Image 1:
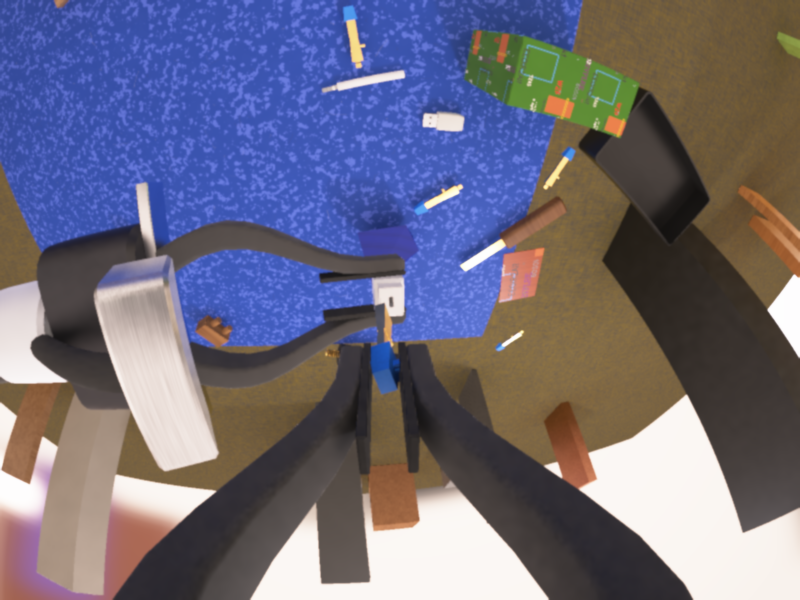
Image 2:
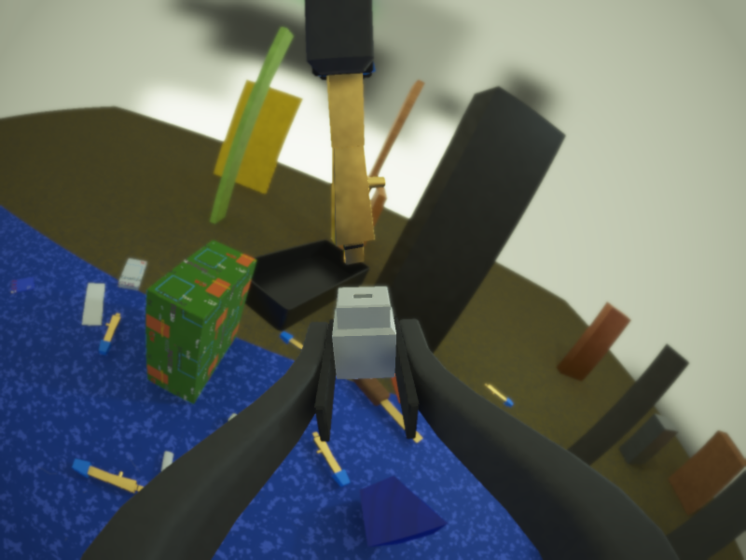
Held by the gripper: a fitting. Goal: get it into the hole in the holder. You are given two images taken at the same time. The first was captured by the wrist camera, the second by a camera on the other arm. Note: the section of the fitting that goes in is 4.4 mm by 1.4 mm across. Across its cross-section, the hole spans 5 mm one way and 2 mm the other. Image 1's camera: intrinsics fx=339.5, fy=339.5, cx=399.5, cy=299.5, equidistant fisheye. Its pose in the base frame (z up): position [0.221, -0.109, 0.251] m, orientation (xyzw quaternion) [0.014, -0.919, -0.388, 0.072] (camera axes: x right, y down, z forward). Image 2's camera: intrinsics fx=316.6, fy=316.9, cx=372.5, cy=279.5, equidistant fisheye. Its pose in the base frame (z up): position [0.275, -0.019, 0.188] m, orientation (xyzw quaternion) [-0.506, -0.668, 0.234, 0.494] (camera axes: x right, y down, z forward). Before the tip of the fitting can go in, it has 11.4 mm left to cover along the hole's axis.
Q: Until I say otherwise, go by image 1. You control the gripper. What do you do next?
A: Tilt the fitting's tail end 5° right and 2° farther from the camera, pivoting on its tip. Twist it 16° clockwise, as seen from its tail end. Move the fitting 4.1 mm right and 2.8 mm farther from the camera. Then push it straight in.
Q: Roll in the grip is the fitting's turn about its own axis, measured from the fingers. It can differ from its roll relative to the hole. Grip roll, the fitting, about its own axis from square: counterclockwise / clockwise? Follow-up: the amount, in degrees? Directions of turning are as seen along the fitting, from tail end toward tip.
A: counterclockwise, 17°
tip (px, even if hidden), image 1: (383, 309)
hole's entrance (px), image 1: (391, 302)
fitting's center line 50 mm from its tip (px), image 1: (385, 376)
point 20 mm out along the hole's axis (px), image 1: (397, 320)
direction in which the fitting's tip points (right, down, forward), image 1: [-0.05, -0.33, 0.94]
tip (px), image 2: (354, 261)
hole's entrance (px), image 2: (363, 295)
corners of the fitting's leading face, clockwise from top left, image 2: (344, 262), (362, 258), (364, 261), (345, 265)
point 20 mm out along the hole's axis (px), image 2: (360, 219)
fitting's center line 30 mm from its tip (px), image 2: (346, 126)
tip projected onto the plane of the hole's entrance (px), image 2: (356, 305)
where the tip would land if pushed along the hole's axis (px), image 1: (380, 299)
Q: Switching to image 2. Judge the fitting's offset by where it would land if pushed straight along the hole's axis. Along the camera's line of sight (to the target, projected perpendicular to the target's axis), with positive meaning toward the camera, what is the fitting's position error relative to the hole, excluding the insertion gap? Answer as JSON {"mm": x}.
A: {"mm": 4.6}
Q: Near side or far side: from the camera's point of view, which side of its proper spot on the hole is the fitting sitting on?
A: Near side
